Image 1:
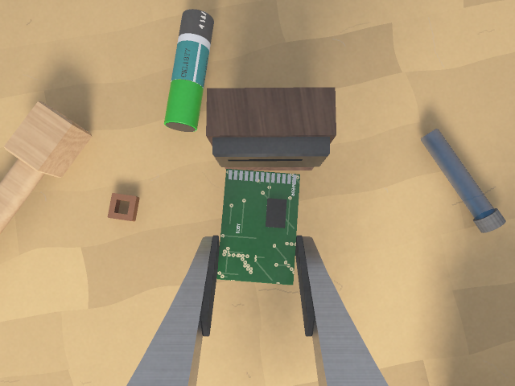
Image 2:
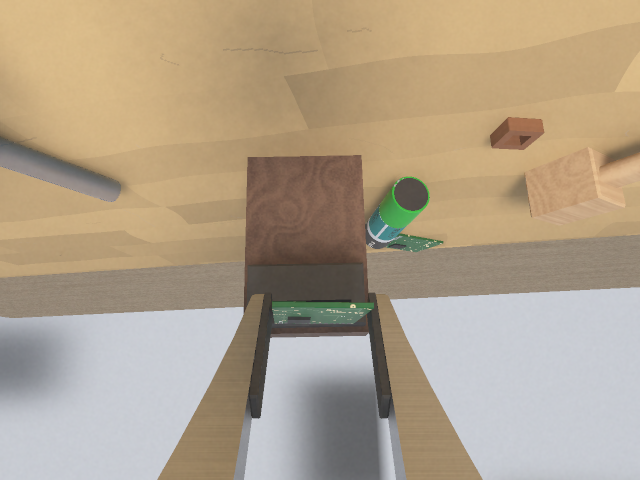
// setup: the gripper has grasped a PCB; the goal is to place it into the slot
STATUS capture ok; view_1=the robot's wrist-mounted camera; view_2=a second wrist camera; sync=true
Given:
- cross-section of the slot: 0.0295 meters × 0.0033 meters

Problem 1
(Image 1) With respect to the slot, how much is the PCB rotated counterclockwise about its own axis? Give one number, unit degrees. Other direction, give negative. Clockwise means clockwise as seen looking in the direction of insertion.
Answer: -1
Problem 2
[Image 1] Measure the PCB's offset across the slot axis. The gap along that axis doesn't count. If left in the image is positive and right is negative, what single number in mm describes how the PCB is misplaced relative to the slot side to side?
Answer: +0.7 mm
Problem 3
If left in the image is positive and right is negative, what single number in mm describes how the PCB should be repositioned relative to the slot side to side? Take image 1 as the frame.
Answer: -0.7 mm
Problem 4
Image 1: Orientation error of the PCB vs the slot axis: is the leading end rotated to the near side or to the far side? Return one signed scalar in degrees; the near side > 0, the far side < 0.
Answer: 0
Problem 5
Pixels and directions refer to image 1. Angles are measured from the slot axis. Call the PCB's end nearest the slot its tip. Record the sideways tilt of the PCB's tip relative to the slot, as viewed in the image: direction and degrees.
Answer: Right, 4°
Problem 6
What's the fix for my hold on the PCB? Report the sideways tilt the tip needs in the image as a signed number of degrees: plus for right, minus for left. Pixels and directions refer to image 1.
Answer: -4°
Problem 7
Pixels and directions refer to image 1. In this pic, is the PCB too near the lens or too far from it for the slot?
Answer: Too near
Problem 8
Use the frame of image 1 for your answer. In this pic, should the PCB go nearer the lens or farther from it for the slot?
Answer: Farther
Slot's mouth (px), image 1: (265, 160)
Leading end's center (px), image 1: (263, 171)
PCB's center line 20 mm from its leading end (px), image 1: (259, 224)
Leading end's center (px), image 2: (313, 321)
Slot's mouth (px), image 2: (311, 304)
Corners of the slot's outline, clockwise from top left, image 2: (272, 301), (351, 299), (351, 308), (272, 310)
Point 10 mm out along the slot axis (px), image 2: (311, 300)
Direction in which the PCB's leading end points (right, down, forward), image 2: [-0.08, 0.28, 0.96]
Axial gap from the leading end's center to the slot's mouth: 5.8 mm
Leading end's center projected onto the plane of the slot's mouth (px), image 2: (314, 323)
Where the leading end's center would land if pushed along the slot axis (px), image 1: (263, 156)
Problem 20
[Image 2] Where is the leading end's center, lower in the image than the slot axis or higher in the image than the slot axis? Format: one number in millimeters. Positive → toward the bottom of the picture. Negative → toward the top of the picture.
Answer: 6.9
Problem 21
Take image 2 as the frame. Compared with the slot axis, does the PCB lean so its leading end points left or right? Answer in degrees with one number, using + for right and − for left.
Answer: -4
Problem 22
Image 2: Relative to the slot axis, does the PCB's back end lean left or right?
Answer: Right
